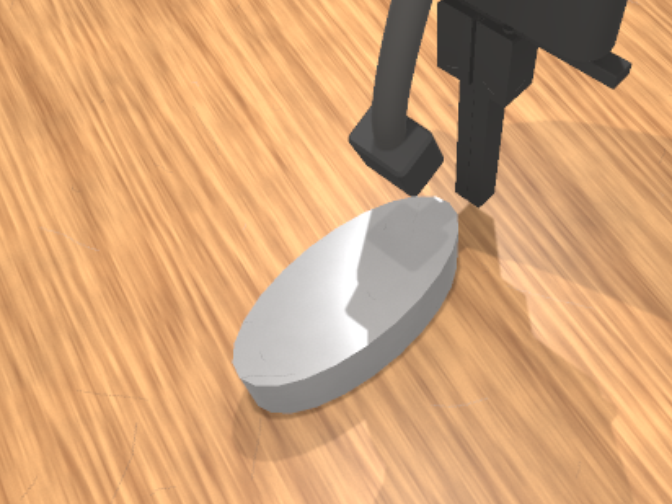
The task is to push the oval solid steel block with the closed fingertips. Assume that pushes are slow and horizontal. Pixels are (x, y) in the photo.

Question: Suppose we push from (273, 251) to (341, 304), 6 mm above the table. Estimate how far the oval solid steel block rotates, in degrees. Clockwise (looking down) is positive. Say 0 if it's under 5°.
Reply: 0

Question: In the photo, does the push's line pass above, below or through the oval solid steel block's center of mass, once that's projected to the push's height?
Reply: Through it

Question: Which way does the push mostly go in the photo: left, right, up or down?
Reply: right
